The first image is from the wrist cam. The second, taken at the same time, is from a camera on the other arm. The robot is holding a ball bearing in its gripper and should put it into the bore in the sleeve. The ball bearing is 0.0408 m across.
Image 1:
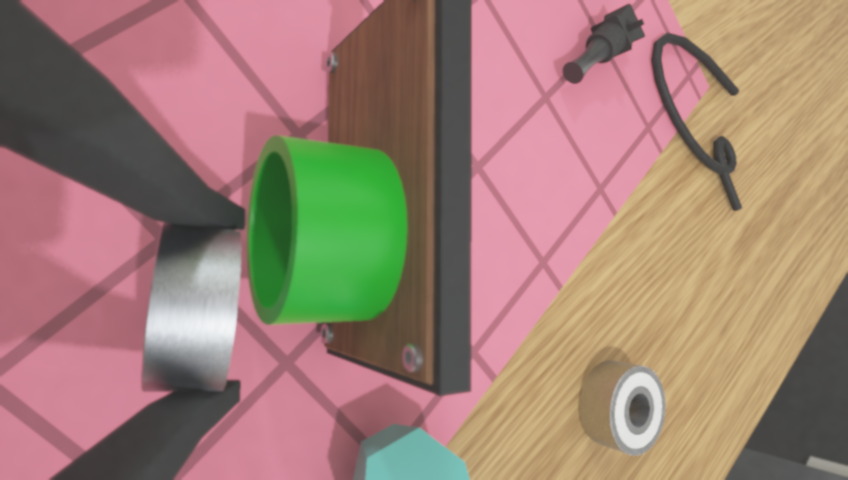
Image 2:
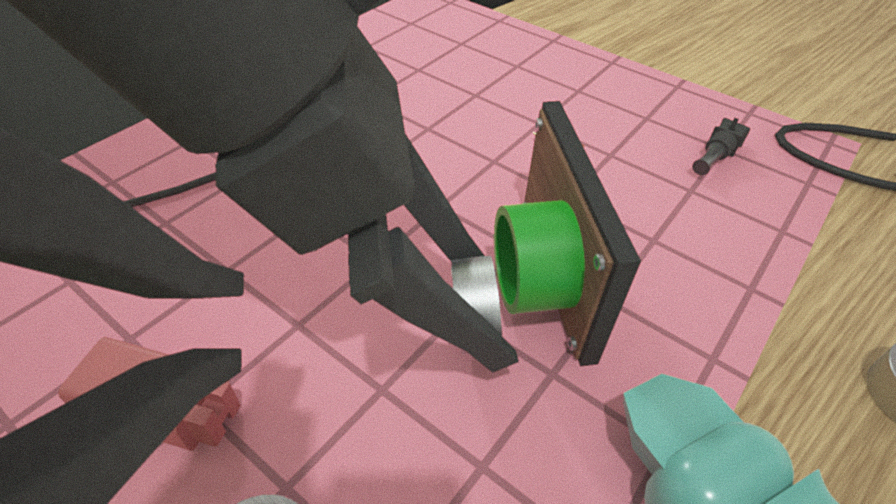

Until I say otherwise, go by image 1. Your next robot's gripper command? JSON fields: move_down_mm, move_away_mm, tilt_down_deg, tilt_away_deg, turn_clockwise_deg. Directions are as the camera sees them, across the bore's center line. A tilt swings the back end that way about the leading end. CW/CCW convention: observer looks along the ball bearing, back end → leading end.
{"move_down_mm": -20.6, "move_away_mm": -3.4, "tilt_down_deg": 4, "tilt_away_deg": -7, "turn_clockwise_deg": 0}
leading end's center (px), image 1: (230, 308)
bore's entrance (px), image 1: (268, 229)
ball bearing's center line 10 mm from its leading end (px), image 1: (187, 306)
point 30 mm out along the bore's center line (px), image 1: (137, 223)
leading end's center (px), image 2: (496, 301)
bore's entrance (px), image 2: (505, 259)
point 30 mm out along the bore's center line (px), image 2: (440, 266)
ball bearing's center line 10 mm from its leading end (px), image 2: (473, 304)
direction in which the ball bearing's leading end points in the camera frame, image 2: [0.99, -0.12, -0.03]
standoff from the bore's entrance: 8 mm
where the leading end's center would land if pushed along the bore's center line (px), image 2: (515, 300)
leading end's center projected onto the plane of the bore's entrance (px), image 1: (262, 307)
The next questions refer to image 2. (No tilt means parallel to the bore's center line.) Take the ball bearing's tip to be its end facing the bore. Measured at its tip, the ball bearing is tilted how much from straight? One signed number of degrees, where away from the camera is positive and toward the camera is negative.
-9°
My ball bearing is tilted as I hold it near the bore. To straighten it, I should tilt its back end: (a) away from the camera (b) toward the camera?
b
